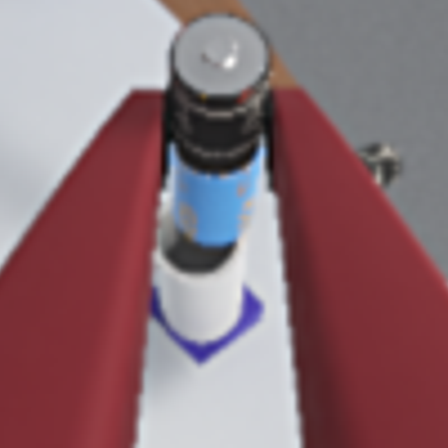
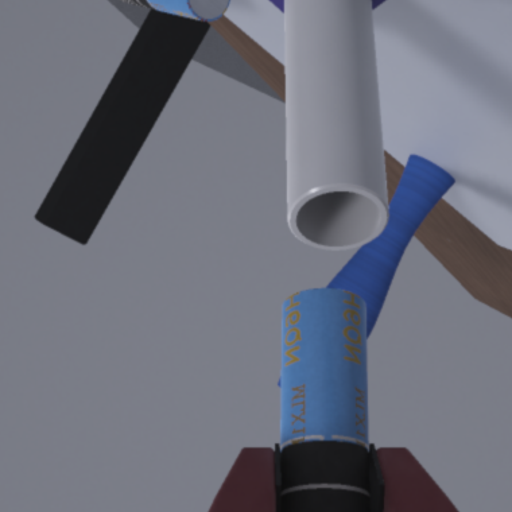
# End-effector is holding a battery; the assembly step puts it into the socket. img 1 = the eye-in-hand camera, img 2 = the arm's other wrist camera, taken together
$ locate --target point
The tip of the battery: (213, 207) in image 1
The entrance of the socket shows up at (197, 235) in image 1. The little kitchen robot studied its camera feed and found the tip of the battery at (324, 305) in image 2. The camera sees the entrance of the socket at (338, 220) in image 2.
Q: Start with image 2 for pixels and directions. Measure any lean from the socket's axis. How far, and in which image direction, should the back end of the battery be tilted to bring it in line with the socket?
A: 2° to the right

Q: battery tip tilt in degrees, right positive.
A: 2

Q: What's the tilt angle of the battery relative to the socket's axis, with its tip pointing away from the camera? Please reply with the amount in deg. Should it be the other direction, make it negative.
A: -9

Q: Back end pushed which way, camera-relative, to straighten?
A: Toward the camera.

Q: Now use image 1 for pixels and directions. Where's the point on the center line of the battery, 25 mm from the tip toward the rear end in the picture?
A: (216, 139)

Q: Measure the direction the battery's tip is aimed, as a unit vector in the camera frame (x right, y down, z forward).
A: [-0.02, 0.51, 0.86]

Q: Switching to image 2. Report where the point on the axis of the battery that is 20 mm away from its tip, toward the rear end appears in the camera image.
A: (324, 416)

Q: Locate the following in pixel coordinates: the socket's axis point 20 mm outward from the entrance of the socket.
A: (342, 312)

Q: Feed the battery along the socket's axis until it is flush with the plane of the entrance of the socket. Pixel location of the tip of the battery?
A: (320, 220)

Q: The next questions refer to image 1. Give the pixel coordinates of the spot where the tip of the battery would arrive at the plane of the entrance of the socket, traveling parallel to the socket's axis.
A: (214, 234)

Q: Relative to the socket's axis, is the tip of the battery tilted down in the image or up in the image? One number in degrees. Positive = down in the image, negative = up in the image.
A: 9
